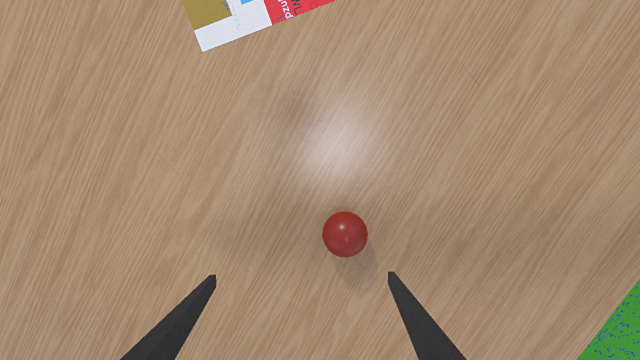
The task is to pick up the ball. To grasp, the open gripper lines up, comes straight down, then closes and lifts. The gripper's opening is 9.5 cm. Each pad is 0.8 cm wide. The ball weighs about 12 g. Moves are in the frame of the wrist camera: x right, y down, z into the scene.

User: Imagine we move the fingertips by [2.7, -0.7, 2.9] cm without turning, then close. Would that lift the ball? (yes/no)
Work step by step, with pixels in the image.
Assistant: Open fingertips: [273, 253] and [419, 250]
Their height above the table: 4.3 cm
Way in: clear.
Between the pads: nothing. They close 0.9 cm short of it.
Answer: no

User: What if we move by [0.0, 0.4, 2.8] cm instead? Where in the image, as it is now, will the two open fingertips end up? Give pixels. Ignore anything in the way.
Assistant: [231, 272] and [377, 269]

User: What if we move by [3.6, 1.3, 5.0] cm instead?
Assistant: [291, 274] and [422, 272]

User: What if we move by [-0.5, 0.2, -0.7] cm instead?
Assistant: [203, 288] and [382, 285]

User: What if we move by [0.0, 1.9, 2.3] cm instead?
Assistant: [229, 297] and [379, 294]

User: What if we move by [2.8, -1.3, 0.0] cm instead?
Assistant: [266, 256] and [437, 253]

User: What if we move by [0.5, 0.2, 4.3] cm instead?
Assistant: [244, 261] and [380, 259]

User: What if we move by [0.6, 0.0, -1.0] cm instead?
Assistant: [221, 286] and [404, 283]
